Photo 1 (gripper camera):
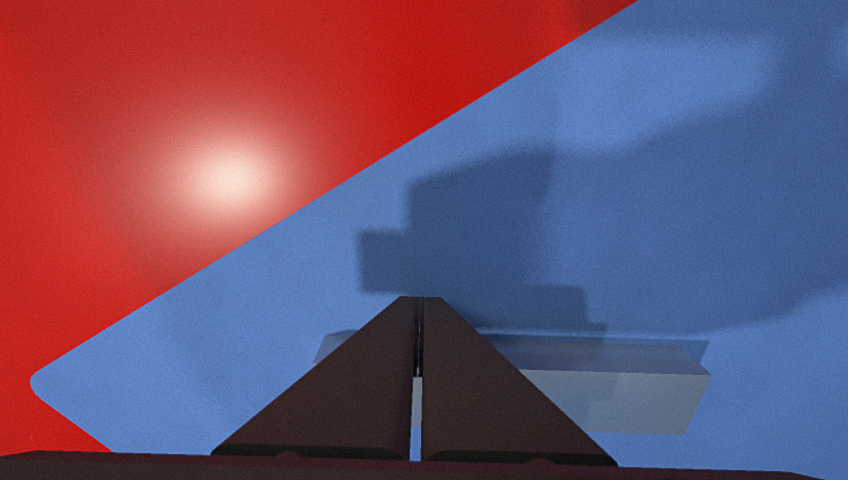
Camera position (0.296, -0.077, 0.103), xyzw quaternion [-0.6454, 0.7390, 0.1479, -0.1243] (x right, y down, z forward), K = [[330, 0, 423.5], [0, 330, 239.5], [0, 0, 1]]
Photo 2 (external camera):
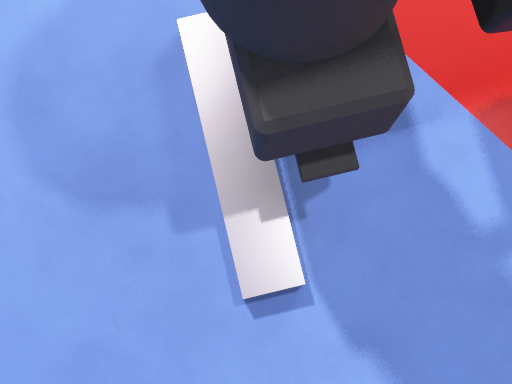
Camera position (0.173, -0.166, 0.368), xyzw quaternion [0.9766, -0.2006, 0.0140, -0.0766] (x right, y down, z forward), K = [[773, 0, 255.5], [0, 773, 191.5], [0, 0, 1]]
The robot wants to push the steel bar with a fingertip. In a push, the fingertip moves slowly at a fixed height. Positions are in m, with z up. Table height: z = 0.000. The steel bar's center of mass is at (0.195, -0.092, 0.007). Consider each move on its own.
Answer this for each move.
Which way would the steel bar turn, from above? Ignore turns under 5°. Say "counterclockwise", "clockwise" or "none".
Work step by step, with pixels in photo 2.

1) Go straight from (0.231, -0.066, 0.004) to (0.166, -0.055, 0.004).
Center of mass: (239, 151)
Path: (285, 74) to (155, 105)
Looking along the push, its line passes 0.032 m right of the center of mass.
Pushing on the right turns it counterclockwise.
Answer: counterclockwise

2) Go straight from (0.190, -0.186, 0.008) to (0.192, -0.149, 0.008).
Center of mass: (239, 151)
Path: (310, 339) to (282, 263)
Looking along the push, its line passes 0.001 m right of the center of mass.
That leaves almost no lever to turn it.
Answer: none
